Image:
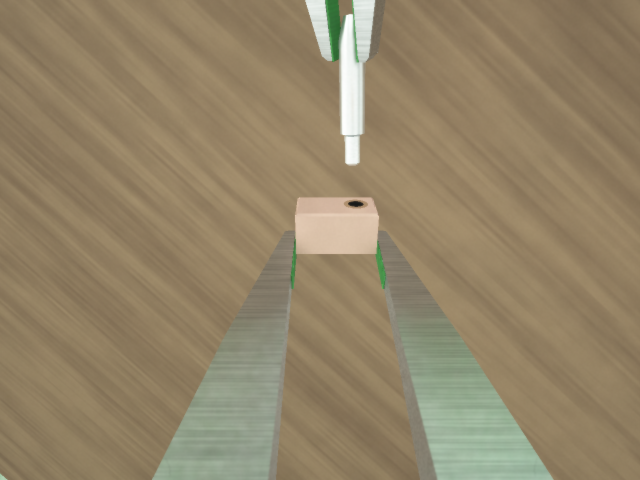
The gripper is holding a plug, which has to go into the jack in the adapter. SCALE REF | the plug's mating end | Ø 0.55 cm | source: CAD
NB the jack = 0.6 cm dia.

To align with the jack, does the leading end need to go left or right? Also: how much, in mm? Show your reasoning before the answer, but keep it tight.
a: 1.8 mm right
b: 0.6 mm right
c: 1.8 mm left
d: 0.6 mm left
Leading end at [352, 164], jack at [355, 204]
Gap along the axis ≈ 15.0 mm
Pushed straight in, it lands at [351, 203]
Its miss has a component of 4.7 px left
Scale that way ≈ 2.64 px/mm
Offset = 4.7 / 2.64 = 1.8 mm
=> a

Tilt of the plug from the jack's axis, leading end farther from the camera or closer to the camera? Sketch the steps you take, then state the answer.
If it were straight, the plug would be seen about 74° from end-on
It's seen about 80° from end-on
Its rear end leans 80 - 74 = 6° farther from the camera, so its leading end points closer to the camera
=> closer

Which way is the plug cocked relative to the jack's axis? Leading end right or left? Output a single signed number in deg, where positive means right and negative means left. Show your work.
Leading end at [352, 164]
30 mm back along its center line: [352, 75]
If it were straight, that would be at [355, 75]
The difference has a component of 3.7 px left
At about 3.0 px/mm, that's 3.7 / 3.0 = 1.2 mm
Its rear end leans asin(1.2 / 30) = 2° that way, so its leading end points right
=> 2

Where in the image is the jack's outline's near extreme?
[355, 206]

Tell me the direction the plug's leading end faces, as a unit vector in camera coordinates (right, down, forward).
[0.03, 0.93, 0.36]
